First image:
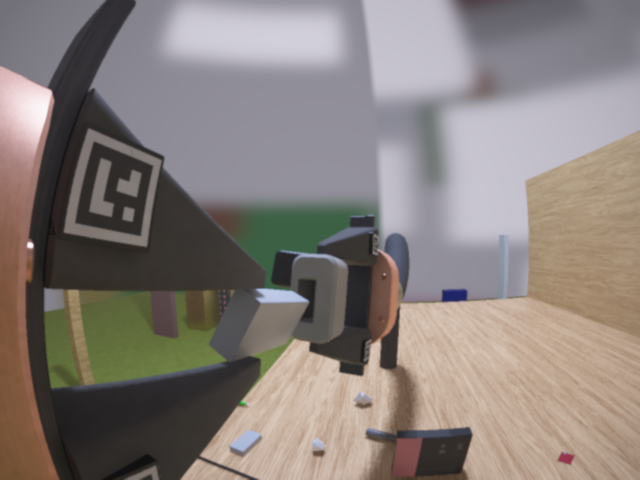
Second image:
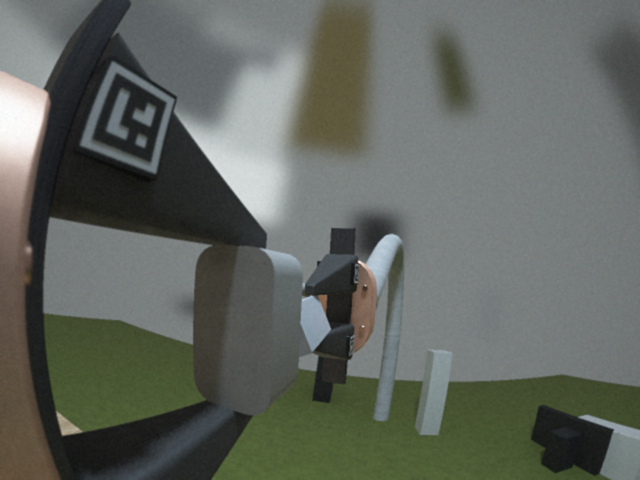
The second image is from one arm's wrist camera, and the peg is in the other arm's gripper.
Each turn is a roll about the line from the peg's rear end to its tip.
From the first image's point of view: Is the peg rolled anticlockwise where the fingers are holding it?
no
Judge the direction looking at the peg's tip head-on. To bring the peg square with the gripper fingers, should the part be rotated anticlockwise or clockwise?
clockwise
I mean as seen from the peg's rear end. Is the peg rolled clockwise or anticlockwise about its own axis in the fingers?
clockwise
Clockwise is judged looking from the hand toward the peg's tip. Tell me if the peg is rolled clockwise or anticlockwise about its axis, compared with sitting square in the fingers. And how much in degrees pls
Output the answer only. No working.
24.5 deg clockwise
